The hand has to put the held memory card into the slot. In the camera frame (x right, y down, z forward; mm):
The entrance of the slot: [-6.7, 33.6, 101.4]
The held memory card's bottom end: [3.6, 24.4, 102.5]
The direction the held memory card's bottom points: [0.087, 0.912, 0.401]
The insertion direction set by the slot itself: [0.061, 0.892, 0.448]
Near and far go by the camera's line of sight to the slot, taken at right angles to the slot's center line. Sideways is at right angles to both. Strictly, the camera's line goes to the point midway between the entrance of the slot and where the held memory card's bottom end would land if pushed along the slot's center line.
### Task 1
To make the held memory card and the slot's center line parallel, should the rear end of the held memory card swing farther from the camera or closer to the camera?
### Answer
closer
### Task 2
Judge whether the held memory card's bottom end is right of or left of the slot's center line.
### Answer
right
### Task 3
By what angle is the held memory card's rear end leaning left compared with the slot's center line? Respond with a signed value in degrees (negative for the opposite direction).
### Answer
+1
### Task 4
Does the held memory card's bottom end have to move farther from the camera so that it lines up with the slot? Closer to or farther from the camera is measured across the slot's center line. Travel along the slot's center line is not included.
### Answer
no
